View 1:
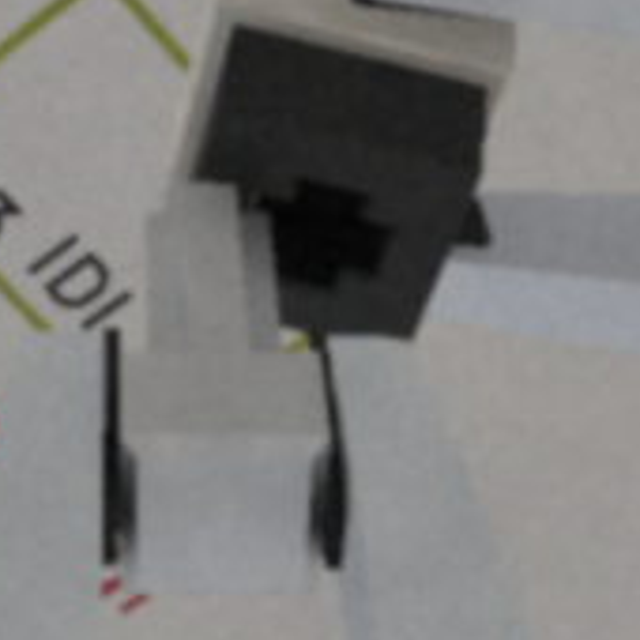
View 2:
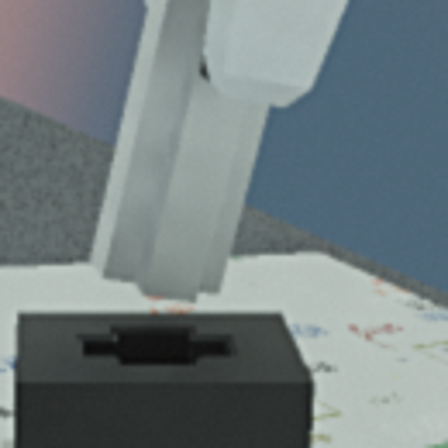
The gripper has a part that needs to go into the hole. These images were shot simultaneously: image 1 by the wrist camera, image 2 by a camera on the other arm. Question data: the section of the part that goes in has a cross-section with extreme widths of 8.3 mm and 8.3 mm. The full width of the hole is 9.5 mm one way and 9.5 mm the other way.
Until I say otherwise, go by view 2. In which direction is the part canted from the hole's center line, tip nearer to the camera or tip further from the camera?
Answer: further

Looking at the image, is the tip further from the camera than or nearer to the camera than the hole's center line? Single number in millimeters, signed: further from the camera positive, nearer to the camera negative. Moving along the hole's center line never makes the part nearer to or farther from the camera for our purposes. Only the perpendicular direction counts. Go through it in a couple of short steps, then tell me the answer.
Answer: View 2: tip at (154, 277), hole at (156, 345)
View 1: tip at (205, 236), hole at (316, 238)
Let g be the gap along the axis, d the offset away from view 2's camera, and s the offset to the right in view 2
s ≈ -0.2 mm
In view 2 it looks 4.5 mm out along the axis: 0.97 g + 0.25 d = 4.5
In view 1 it looks -7.5 mm across the axis (right is positive): -0.98 d + 0.22 s = -7.5
Solving: g = 2.7 mm, d = 7.6 mm
=> +7.6

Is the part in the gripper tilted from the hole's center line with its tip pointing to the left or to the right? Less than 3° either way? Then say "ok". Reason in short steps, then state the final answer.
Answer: Tip at (154, 277)
10 mm back along its center line: (189, 133)
If it were straight, that would be at (157, 127)
The difference has a component of 32.2 px to the right
At about 15.25 px/mm, that's 32.2 / 15.25 = 2.1 mm
Its back end leans asin(2.1 / 10) = 12° that way, so its tip points to the left
=> left

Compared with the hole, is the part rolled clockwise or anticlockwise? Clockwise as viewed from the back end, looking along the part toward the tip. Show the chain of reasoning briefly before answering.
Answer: Across its tip, its midline runs from (96, 269) to (212, 285)
Matched to the hole, that would run from (94, 265) to (214, 289)
So it's rolled about 12° anticlockwise
=> anticlockwise
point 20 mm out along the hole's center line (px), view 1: (291, 449)
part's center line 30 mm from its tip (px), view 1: (221, 511)
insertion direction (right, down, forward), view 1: [0.12, -0.73, 0.68]
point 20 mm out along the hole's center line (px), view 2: (163, 24)
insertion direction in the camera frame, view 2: [0.00, 0.93, 0.37]
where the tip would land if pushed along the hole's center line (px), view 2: (153, 316)
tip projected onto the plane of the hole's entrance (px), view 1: (210, 210)

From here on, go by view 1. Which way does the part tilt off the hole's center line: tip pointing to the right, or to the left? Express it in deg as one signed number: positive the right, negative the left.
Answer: -7

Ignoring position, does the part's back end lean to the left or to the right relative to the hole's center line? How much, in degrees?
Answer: right, 7°

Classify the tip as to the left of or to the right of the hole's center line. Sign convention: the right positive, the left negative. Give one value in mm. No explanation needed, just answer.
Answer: -7.6

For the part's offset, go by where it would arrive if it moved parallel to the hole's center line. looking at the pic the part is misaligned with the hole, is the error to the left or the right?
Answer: to the left
